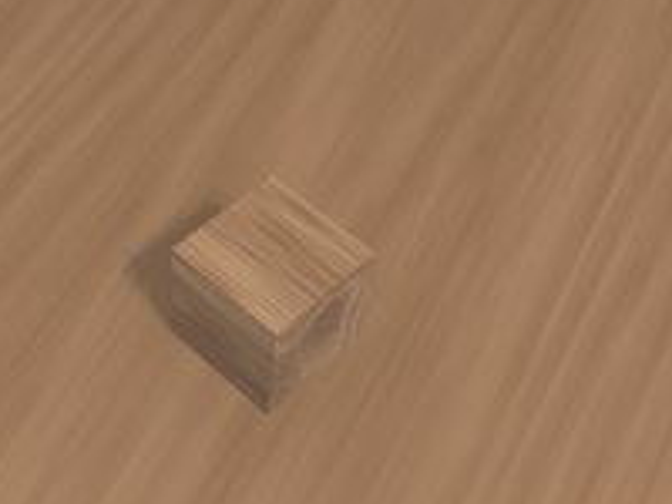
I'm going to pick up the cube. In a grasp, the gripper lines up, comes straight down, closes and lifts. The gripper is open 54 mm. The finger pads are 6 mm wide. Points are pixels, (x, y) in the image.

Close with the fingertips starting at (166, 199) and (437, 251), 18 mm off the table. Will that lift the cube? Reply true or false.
false
